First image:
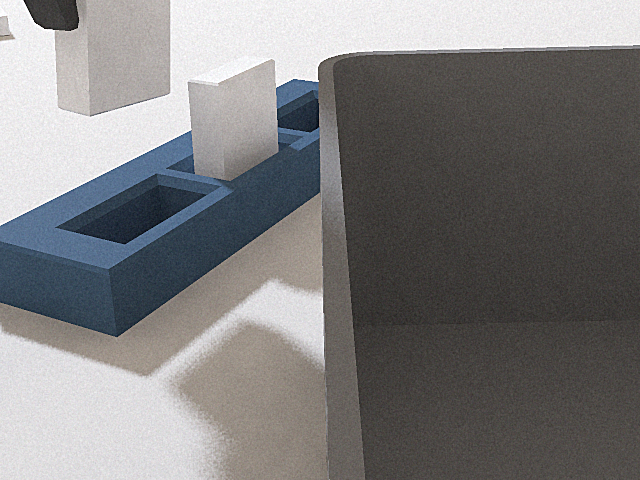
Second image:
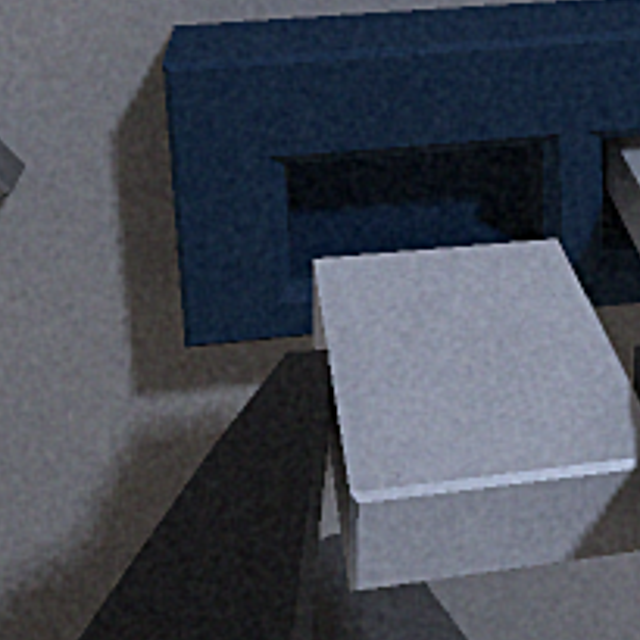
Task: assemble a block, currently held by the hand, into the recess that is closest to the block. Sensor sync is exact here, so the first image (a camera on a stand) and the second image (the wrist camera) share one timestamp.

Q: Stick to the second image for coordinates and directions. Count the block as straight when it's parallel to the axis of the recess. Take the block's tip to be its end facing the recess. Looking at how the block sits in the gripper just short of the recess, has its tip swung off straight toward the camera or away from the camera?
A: Its tip has swung 4° toward the camera.
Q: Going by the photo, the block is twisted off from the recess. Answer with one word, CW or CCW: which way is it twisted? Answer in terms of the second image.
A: CW
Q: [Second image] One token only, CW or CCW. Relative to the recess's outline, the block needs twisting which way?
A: CCW
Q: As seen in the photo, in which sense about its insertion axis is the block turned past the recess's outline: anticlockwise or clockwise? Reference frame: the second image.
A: clockwise
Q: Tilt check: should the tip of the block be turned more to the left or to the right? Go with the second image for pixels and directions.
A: right
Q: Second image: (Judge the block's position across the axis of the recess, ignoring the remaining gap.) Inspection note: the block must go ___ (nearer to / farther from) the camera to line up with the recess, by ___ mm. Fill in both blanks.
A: Farther from, 4.1 mm
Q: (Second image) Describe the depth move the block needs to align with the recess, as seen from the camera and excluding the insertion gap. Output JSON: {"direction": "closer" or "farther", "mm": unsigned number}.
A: {"direction": "farther", "mm": 4.1}
